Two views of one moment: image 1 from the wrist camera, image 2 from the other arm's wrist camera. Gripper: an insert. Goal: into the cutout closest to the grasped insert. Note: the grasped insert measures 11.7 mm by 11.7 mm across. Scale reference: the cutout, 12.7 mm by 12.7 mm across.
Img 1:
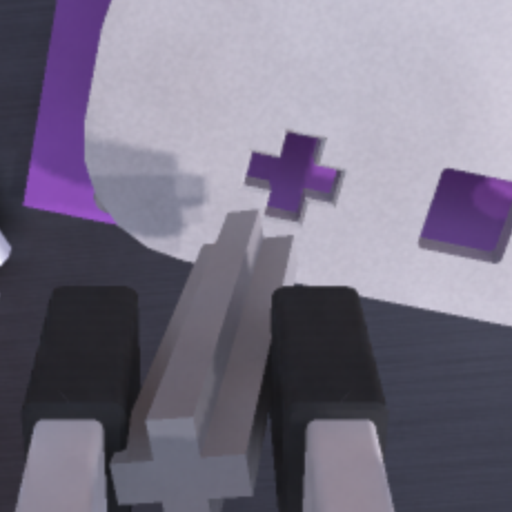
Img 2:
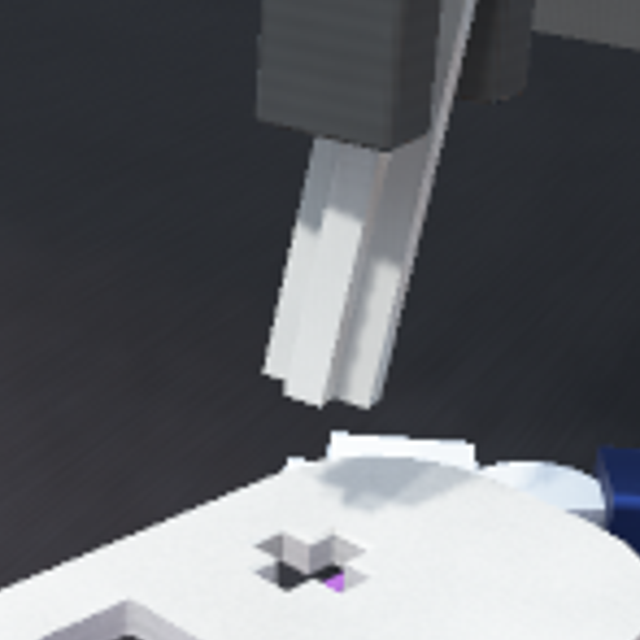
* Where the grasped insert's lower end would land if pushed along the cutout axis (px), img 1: (246, 205)
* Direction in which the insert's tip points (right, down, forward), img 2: [-0.21, 0.92, 0.33]

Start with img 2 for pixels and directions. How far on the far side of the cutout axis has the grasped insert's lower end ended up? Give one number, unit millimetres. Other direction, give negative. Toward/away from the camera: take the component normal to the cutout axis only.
7.4

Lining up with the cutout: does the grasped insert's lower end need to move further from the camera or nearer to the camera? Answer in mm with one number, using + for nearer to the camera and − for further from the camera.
7.4

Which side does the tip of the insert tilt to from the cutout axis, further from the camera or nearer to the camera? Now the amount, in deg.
5 degrees nearer

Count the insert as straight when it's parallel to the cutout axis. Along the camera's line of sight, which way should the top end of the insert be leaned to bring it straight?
Toward the camera

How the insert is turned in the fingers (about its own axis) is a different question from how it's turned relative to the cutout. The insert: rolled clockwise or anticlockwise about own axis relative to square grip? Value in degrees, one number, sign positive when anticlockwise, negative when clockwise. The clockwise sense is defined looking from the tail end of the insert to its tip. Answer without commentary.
9

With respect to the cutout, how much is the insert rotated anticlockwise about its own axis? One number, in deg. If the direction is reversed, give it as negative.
22

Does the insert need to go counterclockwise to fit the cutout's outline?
No
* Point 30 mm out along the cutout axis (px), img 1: (309, 274)
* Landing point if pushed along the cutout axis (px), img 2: (310, 523)
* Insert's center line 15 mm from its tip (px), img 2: (353, 249)
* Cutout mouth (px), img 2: (311, 557)

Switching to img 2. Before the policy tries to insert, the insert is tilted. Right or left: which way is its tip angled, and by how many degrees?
Left, 8 degrees
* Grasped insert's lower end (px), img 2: (321, 385)
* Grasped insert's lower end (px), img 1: (250, 254)
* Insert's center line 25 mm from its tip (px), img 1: (226, 332)
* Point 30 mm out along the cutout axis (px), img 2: (333, 289)
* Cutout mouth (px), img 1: (292, 179)

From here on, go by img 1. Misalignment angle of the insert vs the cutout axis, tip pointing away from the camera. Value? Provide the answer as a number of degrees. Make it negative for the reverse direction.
6
